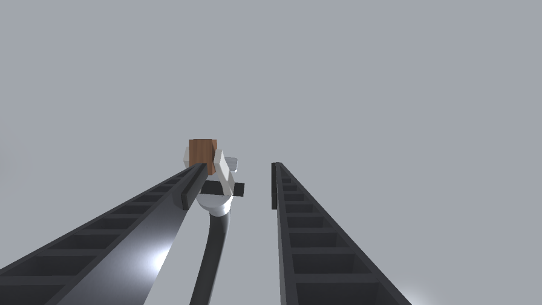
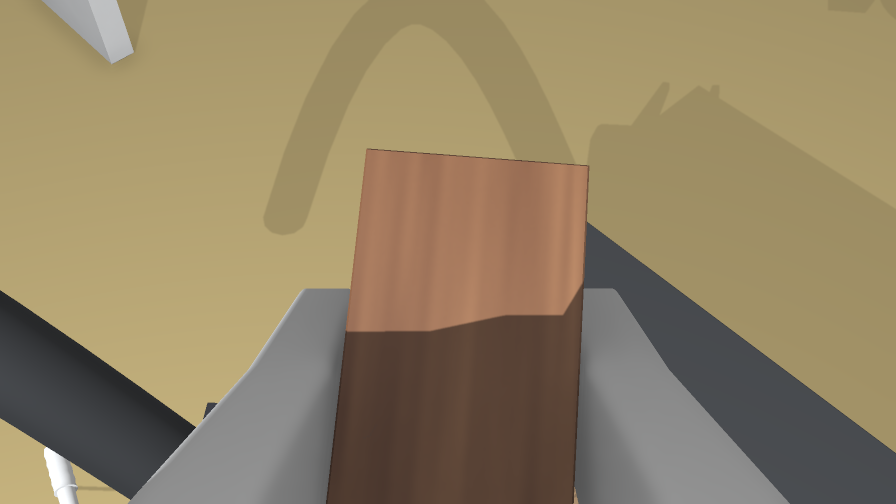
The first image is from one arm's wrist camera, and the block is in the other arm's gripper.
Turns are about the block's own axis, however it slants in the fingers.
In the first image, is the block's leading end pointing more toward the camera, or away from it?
toward
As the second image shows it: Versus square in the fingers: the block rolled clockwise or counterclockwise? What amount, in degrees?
5 deg clockwise
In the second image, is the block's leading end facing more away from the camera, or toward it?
away
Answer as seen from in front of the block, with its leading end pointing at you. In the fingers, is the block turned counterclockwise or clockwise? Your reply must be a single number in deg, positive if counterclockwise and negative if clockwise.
5
